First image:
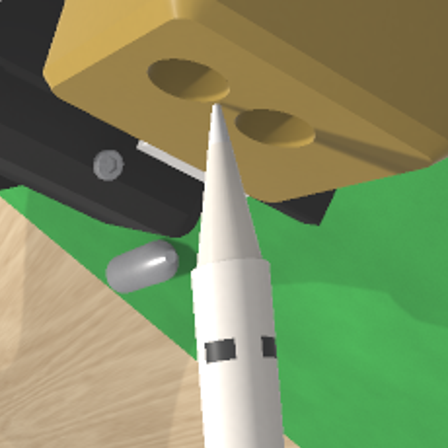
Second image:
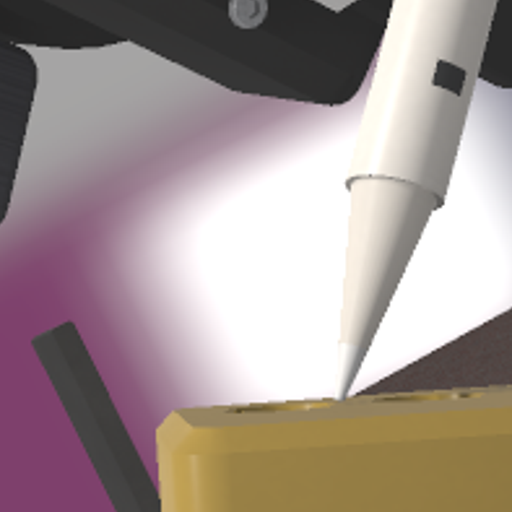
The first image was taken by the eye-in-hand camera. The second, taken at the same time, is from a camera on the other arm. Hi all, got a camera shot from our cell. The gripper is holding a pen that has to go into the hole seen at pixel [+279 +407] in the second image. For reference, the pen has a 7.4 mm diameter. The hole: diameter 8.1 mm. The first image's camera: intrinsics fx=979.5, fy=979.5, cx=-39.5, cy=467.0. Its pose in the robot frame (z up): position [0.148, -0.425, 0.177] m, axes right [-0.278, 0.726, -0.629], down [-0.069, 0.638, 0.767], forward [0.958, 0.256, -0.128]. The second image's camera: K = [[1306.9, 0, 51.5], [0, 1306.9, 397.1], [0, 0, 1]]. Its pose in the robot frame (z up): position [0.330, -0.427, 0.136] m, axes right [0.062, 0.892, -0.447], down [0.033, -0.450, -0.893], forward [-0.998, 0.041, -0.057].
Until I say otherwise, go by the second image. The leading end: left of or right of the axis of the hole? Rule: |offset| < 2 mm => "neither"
Right
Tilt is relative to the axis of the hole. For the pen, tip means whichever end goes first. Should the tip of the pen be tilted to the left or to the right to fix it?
The tip should be tilted to the right.
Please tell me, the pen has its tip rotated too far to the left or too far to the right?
Too far to the left.
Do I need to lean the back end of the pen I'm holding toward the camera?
Yes.
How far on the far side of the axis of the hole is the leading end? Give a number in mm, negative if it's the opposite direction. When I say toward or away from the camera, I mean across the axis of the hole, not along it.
0
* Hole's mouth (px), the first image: (188, 81)
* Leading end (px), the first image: (216, 105)
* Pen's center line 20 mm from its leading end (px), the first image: (232, 307)
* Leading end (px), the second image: (339, 400)
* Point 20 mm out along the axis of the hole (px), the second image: (261, 137)
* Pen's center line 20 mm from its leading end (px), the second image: (406, 145)
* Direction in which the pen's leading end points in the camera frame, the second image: [-0.28, 0.96, -0.10]
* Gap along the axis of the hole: 0 mm
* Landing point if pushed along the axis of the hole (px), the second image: (339, 404)
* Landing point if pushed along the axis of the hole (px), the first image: (217, 102)
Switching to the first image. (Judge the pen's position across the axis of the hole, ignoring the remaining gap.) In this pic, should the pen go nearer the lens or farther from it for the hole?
Nearer
